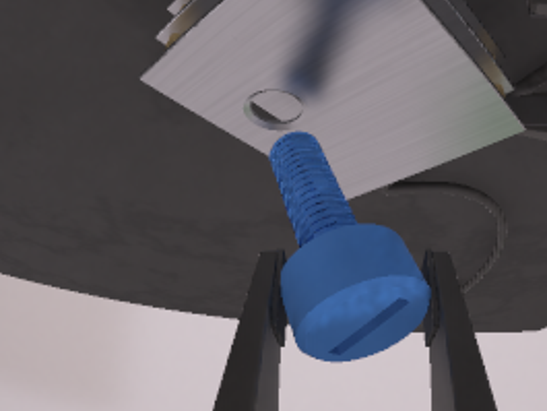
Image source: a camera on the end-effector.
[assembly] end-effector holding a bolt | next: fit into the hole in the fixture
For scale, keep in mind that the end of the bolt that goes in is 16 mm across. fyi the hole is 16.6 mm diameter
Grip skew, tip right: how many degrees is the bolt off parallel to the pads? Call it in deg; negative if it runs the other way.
-19
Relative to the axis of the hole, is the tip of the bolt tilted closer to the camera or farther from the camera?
farther
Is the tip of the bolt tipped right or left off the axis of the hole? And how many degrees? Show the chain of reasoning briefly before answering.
Tip at [294, 152]
50 mm back along its center line: [348, 281]
If it were straight, that would be at [283, 317]
The difference has a component of 56.4 px right
At about 4.19 px/mm, that's 56.4 / 4.19 = 13.5 mm
Its back end leans asin(13.5 / 50) = 16° that way, so its tip points left
=> left, 16°
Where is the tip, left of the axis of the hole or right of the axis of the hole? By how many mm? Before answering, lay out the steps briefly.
Tip at [294, 152], hole at [275, 111]
Gap along the axis ≈ 12.1 mm
Pushed straight in, it lands at [297, 119]
Its miss has a component of 22.9 px right
Scale that way ≈ 3.19 px/mm
Offset = 22.9 / 3.19 = 7.2 mm
=> right, 7.2 mm
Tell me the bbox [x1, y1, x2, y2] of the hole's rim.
[249, 93, 302, 127]
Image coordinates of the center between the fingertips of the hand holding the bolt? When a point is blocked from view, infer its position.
[355, 263]
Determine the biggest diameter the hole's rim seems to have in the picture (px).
53 px
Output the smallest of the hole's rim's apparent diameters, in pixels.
33 px
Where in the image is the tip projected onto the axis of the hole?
[271, 143]
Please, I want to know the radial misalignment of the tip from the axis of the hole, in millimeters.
7.8 mm
